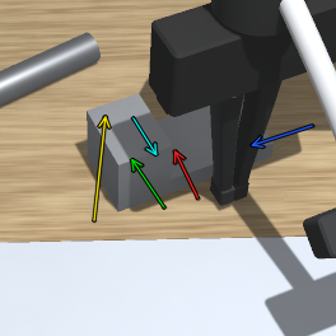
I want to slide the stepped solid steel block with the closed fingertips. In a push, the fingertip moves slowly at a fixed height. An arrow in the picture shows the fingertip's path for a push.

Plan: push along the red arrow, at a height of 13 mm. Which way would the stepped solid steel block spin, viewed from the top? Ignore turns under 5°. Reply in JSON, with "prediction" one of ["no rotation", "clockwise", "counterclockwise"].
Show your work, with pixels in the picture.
The push goes from [197, 198] to [175, 151].
In the picture, it goes mostly up.
The center of mass is at [158, 148]. Projected to the push's height, it's at [158, 154].
The push's line passes right of the center of mass.
Pushing up, right of the center of mass, turns it counterclockwise.
Answer: {"prediction": "counterclockwise"}
